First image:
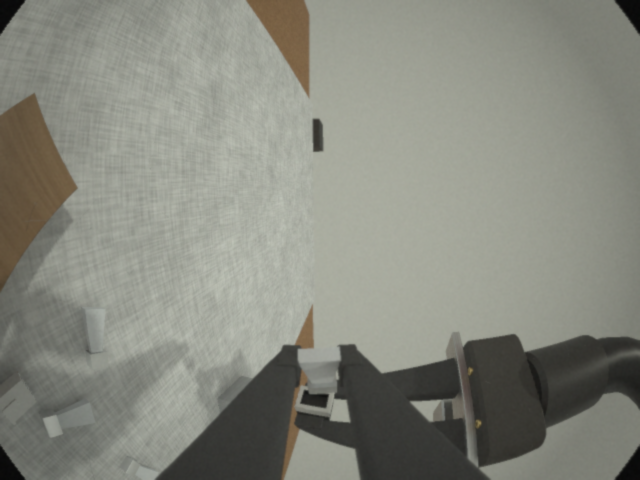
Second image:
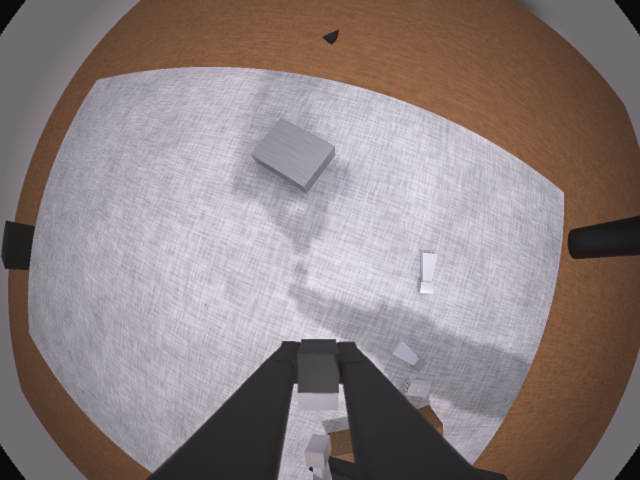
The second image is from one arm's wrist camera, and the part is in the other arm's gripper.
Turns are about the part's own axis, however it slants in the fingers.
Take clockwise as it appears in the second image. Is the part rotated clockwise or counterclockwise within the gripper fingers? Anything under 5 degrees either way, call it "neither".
neither
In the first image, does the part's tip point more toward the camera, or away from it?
Away
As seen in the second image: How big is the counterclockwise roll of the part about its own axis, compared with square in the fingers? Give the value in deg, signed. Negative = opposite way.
-2
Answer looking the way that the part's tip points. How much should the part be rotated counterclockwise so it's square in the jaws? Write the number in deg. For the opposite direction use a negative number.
-2
